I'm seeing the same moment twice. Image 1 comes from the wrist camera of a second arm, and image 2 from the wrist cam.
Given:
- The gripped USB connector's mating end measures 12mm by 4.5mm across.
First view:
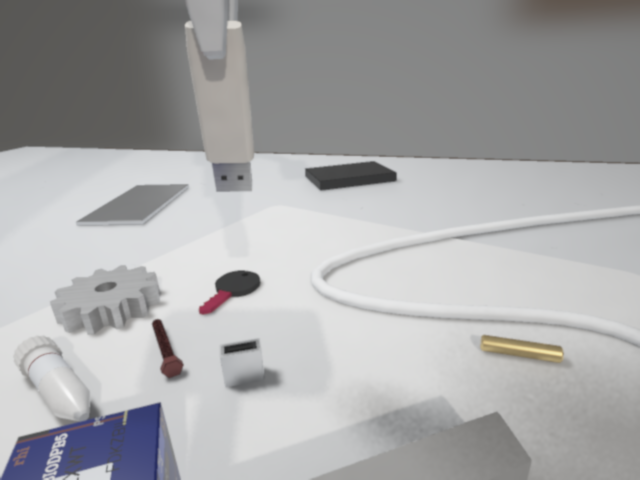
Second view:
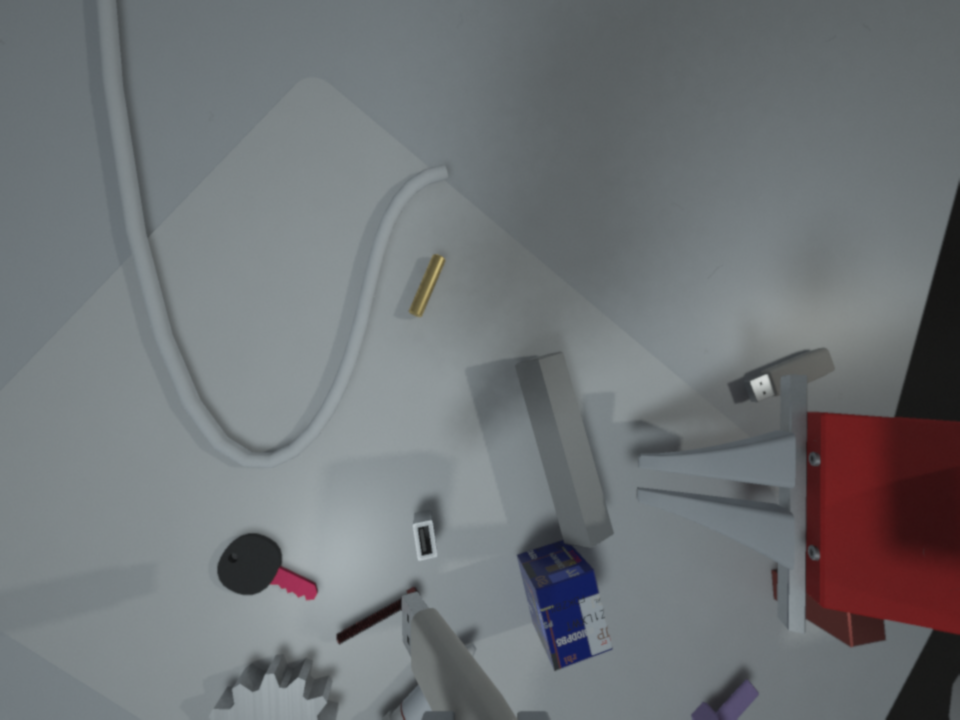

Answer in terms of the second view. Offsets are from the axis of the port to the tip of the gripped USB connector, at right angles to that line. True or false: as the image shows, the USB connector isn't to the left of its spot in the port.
False

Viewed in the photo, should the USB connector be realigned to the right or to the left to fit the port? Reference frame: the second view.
Right

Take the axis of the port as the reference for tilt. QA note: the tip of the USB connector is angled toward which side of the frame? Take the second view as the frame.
Left

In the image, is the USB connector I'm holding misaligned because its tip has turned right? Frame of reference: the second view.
No

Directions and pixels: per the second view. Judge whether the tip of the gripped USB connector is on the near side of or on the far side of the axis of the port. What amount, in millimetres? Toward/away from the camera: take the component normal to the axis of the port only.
4.8 mm to the near side

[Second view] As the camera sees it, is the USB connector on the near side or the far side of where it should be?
the near side

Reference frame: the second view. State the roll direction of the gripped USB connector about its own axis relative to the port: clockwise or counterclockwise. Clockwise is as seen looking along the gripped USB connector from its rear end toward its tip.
clockwise

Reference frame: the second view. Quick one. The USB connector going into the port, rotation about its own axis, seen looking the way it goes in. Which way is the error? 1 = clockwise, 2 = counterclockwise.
1

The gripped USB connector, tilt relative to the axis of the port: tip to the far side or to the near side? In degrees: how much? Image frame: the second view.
3° to the far side

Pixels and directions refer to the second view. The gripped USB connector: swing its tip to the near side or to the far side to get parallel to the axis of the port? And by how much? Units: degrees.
3° to the near side
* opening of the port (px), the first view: (240, 347)
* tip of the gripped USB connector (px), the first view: (234, 188)
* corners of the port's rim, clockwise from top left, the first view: (223, 346), (256, 340), (257, 348), (223, 354)
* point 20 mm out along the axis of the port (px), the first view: (233, 303)
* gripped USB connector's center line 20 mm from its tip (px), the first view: (227, 134)
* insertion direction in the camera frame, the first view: [0.04, 0.91, 0.41]
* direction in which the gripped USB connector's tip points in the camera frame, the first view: [-0.04, 0.73, 0.68]
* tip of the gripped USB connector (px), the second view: (409, 616)
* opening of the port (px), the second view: (425, 540)
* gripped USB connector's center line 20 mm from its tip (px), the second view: (436, 658)
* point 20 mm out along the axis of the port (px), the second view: (425, 561)
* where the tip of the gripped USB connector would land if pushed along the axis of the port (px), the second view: (413, 529)
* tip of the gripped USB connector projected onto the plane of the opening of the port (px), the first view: (253, 338)
